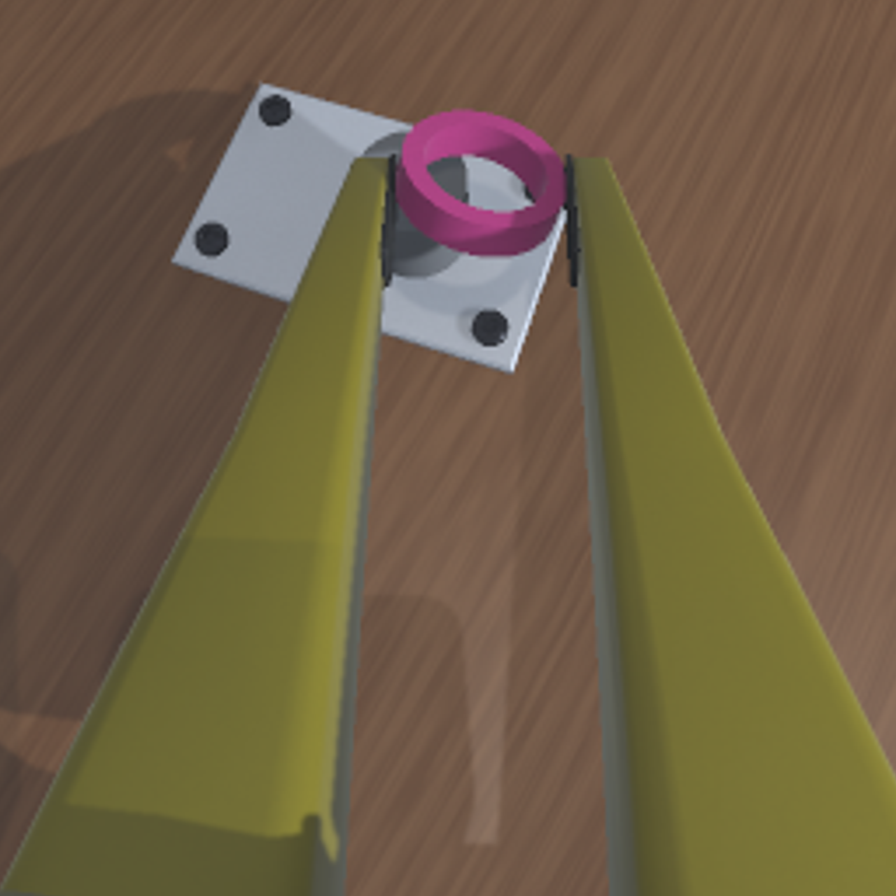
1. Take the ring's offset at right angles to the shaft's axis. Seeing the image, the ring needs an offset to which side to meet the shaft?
The left
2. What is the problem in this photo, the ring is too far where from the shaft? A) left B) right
B
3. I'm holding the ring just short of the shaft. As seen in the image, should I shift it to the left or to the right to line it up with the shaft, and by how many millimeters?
To the left, 10 mm
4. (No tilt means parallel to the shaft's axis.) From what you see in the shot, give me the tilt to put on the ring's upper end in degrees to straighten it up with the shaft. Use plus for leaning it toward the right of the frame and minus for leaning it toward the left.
-16°
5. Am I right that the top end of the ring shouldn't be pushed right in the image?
Yes
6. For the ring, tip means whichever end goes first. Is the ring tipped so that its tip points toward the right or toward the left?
Its tip points toward the left.
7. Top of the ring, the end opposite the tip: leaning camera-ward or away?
Away
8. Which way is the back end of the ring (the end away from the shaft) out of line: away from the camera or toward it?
Away from the camera
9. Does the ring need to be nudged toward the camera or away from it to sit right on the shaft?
Away from it
